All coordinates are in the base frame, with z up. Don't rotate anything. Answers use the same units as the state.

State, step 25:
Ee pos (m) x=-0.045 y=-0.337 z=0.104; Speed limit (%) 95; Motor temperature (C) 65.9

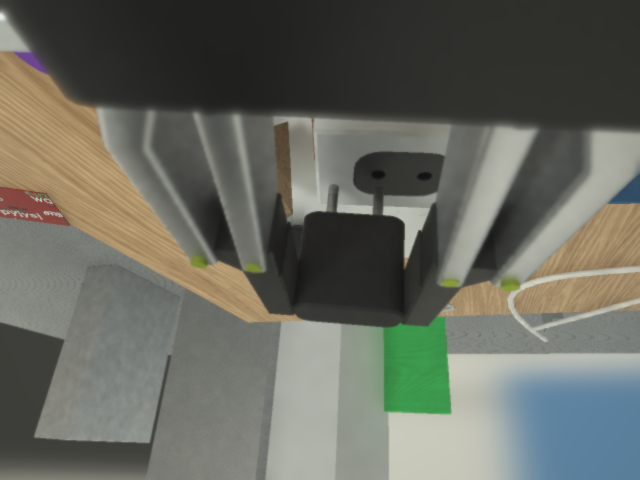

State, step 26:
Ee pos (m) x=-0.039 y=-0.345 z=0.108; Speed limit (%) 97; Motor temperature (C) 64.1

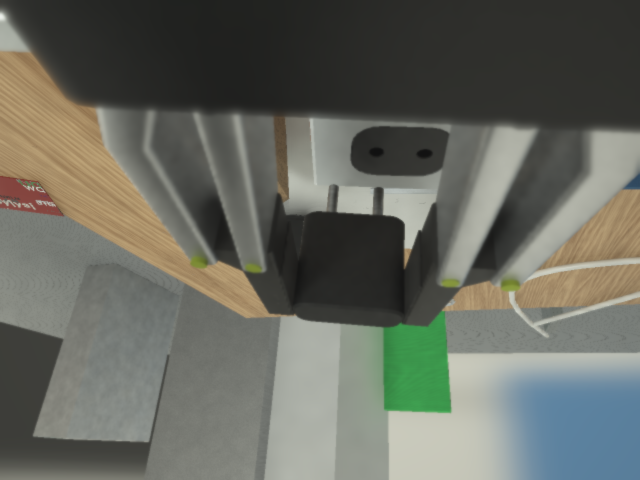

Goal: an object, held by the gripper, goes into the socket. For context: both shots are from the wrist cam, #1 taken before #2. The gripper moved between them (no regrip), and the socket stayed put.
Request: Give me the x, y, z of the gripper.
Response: x=-0.039 y=-0.345 z=0.108

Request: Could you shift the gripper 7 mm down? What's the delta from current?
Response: x=0.000 y=0.000 z=-0.007
